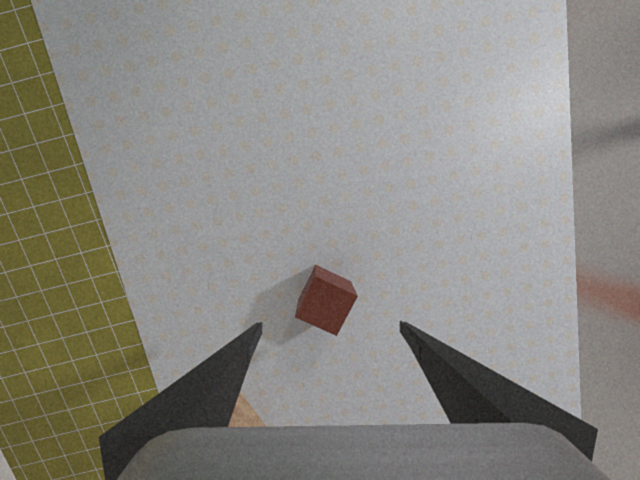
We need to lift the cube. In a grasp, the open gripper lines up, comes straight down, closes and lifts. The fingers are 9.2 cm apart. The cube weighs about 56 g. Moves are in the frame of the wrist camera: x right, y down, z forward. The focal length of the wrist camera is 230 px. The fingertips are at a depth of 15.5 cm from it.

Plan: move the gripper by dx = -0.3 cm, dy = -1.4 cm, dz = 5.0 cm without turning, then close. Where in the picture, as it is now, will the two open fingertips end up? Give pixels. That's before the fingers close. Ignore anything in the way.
(273, 289) and (376, 289)

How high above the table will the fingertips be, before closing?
2.4 cm

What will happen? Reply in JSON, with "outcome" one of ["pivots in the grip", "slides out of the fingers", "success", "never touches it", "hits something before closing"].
{"outcome": "success"}

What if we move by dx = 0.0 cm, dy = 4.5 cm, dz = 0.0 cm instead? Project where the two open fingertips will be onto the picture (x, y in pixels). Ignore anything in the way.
(262, 394) and (399, 392)

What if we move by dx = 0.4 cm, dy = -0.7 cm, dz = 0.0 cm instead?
(268, 316) and (405, 315)
